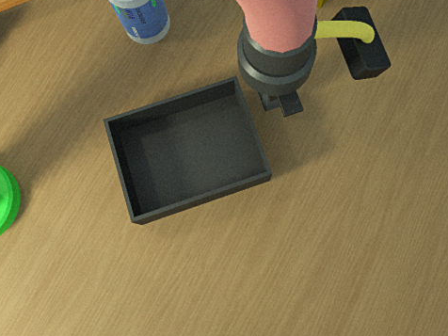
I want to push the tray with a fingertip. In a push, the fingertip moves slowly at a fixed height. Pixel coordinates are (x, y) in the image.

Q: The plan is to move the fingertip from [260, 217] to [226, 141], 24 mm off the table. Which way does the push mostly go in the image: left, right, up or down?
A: up

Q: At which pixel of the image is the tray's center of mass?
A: [189, 152]

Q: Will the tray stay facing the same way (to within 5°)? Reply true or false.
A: false
